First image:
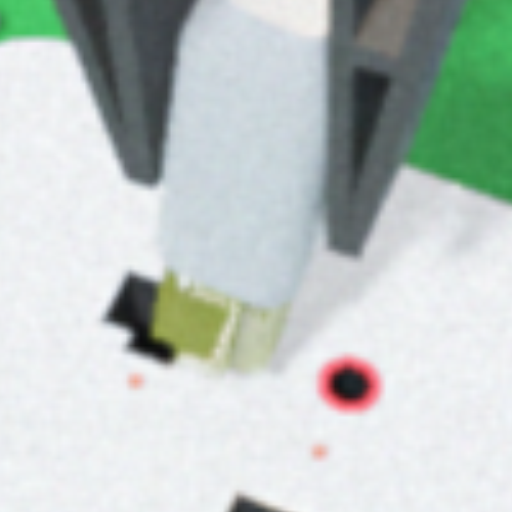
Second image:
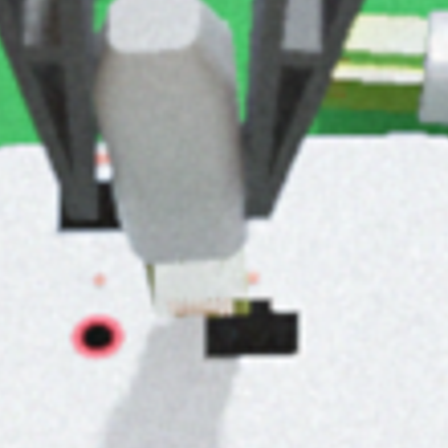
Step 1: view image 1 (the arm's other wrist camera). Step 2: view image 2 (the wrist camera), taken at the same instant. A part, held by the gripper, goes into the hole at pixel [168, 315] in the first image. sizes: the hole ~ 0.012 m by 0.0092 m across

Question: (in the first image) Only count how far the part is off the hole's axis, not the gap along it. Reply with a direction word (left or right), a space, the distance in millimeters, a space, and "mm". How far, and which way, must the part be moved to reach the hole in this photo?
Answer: left 5.2 mm
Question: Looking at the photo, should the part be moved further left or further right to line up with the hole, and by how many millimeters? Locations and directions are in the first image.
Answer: Further left, 5.2 mm
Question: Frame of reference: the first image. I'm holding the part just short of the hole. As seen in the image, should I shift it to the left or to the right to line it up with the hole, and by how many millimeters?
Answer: To the left, 5.2 mm
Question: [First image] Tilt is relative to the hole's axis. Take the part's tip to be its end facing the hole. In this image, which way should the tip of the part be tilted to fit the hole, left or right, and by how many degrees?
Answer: Right, 4 degrees
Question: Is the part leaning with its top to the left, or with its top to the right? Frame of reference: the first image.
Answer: Top to the right
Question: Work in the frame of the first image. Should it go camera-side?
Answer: No.
